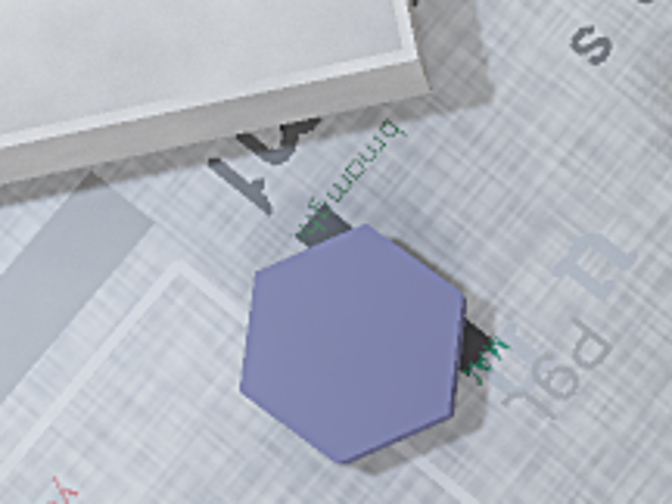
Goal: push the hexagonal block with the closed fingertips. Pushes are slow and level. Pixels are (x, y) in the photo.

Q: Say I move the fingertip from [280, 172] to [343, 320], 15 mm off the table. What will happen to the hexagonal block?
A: It slides along with almost no turn.
